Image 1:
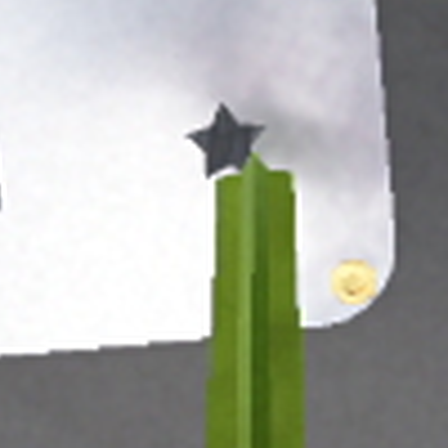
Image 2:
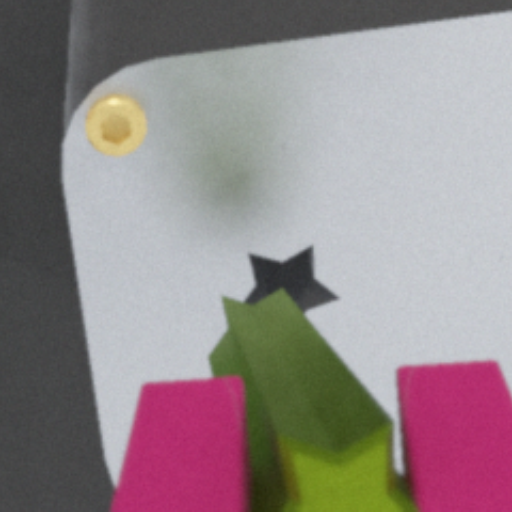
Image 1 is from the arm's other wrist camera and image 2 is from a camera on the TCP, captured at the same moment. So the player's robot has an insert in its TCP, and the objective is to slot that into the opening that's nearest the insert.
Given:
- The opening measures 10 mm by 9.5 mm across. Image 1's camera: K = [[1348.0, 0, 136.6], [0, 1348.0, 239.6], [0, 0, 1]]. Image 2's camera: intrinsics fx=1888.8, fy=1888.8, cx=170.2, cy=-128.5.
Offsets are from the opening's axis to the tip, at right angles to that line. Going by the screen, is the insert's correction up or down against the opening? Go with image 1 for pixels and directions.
The correction is up on the screen.
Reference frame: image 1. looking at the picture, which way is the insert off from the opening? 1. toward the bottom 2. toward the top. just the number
1
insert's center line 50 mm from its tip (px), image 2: (297, 418)
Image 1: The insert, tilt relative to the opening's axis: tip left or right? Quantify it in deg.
left, 1°
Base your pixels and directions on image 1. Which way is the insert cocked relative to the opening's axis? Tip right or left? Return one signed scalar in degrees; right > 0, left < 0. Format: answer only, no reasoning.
-1
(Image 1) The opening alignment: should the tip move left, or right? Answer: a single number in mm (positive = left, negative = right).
3.8
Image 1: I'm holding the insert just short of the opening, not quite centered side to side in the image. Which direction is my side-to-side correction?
Leftward.
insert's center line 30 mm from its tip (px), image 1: (255, 363)
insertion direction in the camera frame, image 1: [0.10, -0.26, 0.96]
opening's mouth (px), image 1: (226, 143)
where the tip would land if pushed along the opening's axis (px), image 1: (257, 160)
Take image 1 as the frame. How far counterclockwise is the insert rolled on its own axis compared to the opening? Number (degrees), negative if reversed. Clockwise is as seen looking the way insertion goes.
-2
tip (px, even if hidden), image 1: (255, 182)
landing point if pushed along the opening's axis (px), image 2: (245, 271)
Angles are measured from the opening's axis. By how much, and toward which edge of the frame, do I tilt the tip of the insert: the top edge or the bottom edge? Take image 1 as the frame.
22° toward the bottom edge
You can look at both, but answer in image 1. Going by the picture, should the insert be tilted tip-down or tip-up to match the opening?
tip-down
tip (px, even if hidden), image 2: (255, 334)
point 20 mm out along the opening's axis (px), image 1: (219, 179)
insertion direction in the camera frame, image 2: [-0.03, -0.24, 0.97]
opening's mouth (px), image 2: (285, 290)
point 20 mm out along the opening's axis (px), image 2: (308, 400)
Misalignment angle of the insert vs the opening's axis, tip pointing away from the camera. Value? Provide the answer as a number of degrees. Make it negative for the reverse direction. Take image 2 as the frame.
22
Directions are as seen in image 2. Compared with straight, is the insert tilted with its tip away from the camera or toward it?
It's tilted with its tip away from the camera.
